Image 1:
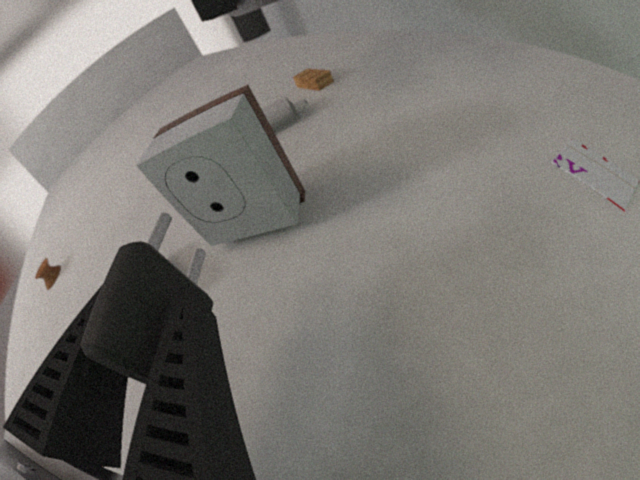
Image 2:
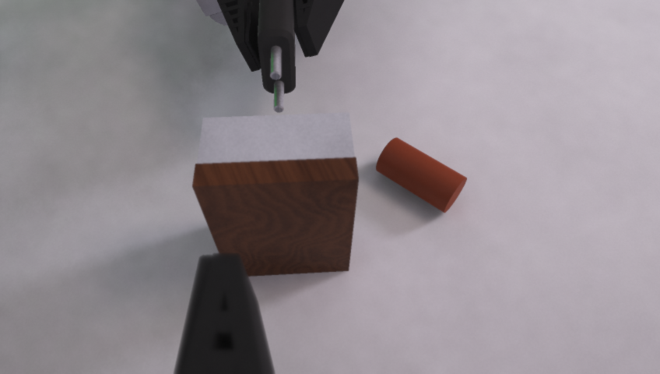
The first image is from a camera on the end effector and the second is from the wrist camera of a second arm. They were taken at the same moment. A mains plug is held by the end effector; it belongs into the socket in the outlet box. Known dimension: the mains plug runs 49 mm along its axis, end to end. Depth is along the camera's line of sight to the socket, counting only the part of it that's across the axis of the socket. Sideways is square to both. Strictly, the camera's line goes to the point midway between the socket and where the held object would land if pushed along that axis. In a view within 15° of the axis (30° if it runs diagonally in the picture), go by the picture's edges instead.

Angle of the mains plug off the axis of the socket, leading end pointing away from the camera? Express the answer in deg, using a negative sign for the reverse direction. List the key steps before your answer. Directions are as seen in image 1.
Leading end at (184, 234)
30 mm back along its center line: (156, 315)
If it were straight, that would be at (159, 316)
The difference has a component of 0.5 px nearer to the camera
At about 1.15 px/mm, that's 0.5 / 1.15 = 0.4 mm
Its back end leans asin(0.4 / 30) = 1° that way, so its leading end points further from the camera
Answer: 1

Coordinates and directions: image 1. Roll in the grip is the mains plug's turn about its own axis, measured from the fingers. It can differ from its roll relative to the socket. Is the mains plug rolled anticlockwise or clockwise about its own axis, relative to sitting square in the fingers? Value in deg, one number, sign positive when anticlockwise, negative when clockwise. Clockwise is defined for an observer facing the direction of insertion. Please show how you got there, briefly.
Across its leading end, its midline runs from (162, 211) to (204, 254)
Square in the fingers, that would run from (170, 210) to (196, 255)
So it's rolled about 17° anticlockwise
Answer: 17

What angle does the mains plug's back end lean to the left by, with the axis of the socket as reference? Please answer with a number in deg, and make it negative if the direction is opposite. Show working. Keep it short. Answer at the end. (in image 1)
Leading end at (184, 234)
30 mm back along its center line: (156, 315)
If it were straight, that would be at (159, 316)
The difference has a component of 3.6 px to the left
At about 3.42 px/mm, that's 3.6 / 3.42 = 1.1 mm
Its back end leans asin(1.1 / 30) = 2° that way, so its leading end points to the right
Answer: 2

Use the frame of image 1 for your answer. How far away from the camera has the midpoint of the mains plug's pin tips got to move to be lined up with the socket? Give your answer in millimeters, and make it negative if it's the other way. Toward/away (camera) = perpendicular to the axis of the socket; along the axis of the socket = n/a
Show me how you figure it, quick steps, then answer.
Image 1: leading end at (184, 234), socket at (204, 192)
Image 2: leading end at (277, 93), socket at (293, 161)
Let g be the gap along the axis, d the offset away from image 1's camera, and s the offset to the right in image 1
s ≈ -2.0 mm
In image 1 it looks 15.6 mm out along the axis: 0.72 g + 0.69 d + 0.01 s = 15.6
In image 2 it looks 27.9 mm out along the axis: 0.78 g - 0.37 d - 0.5 s = 27.9
Solving: g = 30.3 mm, d = -8.9 mm
Answer: 8.9
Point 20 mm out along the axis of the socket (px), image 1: (192, 228)
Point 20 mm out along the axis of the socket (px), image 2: (292, 123)
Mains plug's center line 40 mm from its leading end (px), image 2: (278, 31)
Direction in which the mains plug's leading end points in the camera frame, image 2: [0.06, 0.83, -0.55]
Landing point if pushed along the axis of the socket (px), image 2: (277, 149)
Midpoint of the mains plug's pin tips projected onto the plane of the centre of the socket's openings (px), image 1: (206, 176)

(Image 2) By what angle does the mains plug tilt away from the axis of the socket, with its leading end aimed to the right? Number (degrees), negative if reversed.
0

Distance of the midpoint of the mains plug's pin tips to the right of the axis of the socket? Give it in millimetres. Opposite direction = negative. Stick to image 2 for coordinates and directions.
-6.2

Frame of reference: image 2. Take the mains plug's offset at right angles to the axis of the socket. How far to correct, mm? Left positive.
-6.2 mm
